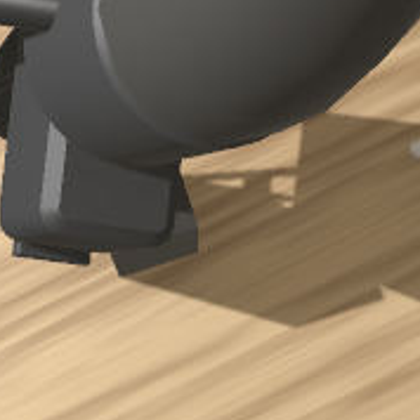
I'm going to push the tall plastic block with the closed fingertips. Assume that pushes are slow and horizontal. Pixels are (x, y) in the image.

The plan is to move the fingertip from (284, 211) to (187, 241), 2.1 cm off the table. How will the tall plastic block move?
It slides, and turns clockwise by about 15° (seen from above).
